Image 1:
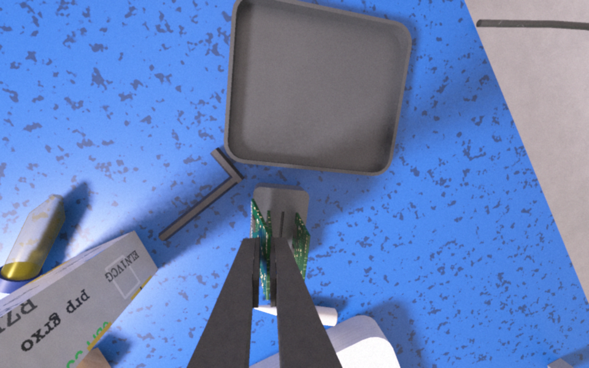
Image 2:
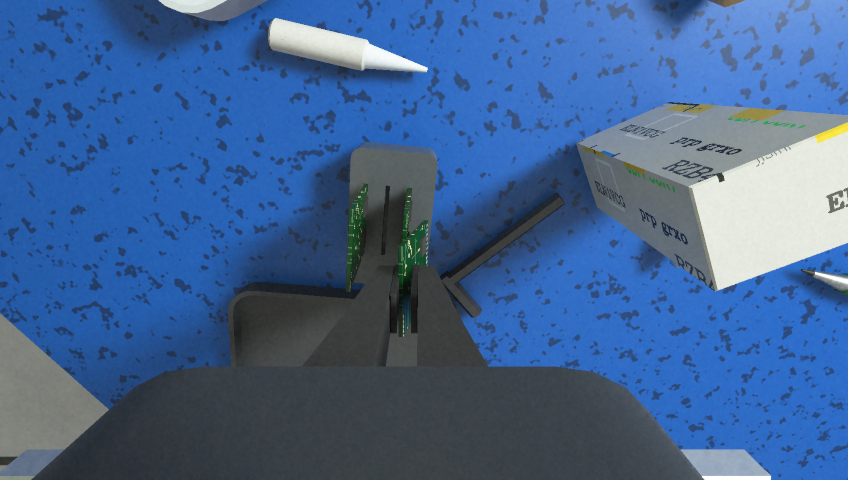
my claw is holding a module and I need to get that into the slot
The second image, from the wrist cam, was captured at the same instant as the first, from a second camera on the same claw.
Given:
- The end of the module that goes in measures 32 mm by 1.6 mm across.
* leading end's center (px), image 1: (252, 223)
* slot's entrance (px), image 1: (280, 234)
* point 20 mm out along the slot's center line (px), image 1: (283, 247)
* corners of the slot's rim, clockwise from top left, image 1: (281, 211), (284, 211), (279, 257), (276, 257)
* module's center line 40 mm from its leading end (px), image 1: (265, 259)
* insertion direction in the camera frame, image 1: [-0.13, -0.16, 0.98]
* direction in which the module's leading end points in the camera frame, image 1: [-0.31, -0.25, 0.92]
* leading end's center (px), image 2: (425, 255)
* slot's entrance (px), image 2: (385, 221)
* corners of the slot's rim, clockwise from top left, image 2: (385, 185), (390, 185), (385, 255), (380, 254)
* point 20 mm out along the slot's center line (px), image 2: (381, 235)
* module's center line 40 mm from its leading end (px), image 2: (405, 285)
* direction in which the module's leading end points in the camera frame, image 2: [0.19, -0.24, 0.95]
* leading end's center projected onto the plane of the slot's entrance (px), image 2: (425, 247)
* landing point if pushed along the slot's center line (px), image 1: (253, 217)
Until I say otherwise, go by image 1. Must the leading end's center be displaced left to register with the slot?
no
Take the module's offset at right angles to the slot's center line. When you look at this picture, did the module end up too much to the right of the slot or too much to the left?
left
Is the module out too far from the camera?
No
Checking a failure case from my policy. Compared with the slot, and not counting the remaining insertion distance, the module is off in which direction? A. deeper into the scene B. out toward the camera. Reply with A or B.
B
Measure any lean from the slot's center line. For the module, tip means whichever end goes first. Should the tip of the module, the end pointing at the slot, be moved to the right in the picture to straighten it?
Yes
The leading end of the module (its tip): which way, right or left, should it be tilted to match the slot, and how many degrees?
Right, 10°
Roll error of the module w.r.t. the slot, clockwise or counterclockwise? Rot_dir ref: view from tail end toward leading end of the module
counterclockwise
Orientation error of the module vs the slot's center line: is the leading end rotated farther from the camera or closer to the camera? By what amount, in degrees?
closer, 6 deg
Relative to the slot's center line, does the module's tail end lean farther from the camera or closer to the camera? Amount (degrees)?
farther, 6 deg
